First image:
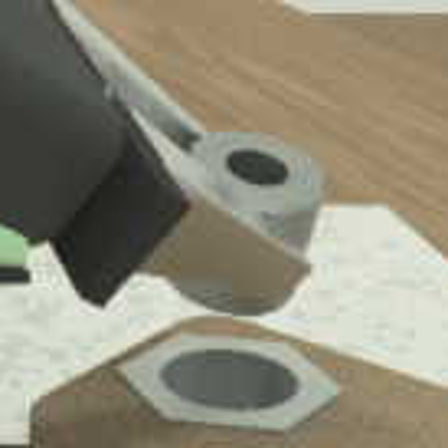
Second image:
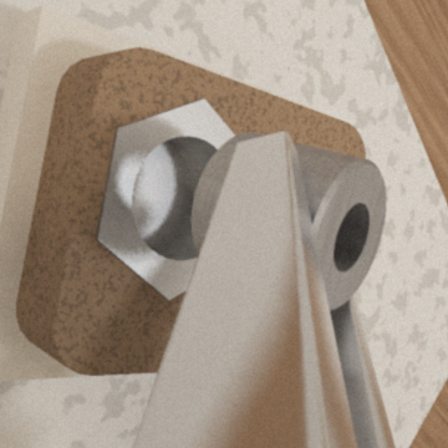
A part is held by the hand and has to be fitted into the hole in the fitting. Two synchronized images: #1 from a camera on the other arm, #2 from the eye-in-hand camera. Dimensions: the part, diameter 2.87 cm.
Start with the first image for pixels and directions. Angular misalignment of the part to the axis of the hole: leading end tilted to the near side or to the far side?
far side

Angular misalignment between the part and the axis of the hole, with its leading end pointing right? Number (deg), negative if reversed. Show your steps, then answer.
Leading end at [228, 272]
20 mm back along its center line: [250, 193]
If it were straight, that would be at [237, 181]
The difference has a component of 14.0 px right
At about 4.95 px/mm, that's 14.0 / 4.95 = 2.8 mm
Its back end leans asin(2.8 / 20) = 8° that way, so its leading end points left
Answer: -8

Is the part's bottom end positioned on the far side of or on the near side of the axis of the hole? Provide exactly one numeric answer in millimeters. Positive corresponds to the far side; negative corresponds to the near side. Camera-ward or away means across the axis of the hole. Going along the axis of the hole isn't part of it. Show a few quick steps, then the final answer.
The first image: leading end at [228, 272], hole at [229, 378]
The second image: leading end at [239, 200], hole at [187, 198]
Let g be the gap along the axis, d the offset away from the first image's camera, and s the offset to the right in the first image
s ≈ -2.4 mm
In the first image it looks 21.9 mm out along the axis: 0.9 g + 0.43 d = 21.9
In the second image it looks -1.0 mm across the axis (down is positive): -0.88 d - 0.47 s = -1.0
Solving: g = 23.2 mm, d = 2.4 mm
Answer: 2.4
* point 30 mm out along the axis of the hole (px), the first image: [242, 246]
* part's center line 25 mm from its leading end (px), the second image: [346, 235]
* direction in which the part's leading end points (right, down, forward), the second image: [-0.78, -0.24, 0.57]
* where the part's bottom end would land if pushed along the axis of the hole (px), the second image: [176, 192]
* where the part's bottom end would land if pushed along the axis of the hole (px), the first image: [219, 372]
